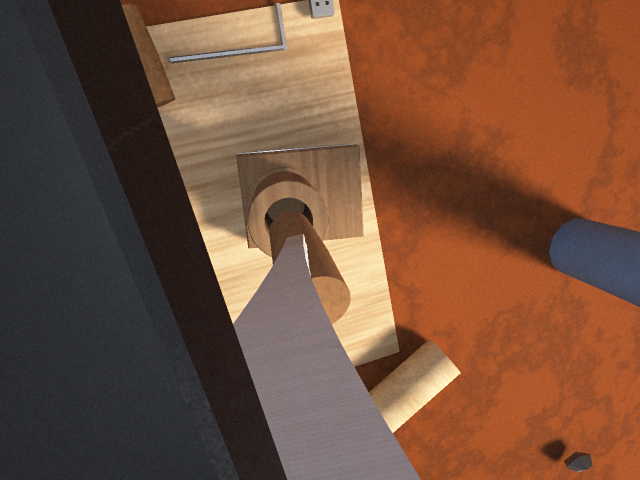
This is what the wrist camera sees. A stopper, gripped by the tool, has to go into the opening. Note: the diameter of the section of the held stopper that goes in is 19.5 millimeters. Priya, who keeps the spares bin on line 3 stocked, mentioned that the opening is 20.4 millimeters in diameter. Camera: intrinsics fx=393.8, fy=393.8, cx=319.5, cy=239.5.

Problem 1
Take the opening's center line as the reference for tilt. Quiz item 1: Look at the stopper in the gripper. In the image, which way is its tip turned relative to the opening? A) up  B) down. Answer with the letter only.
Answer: A
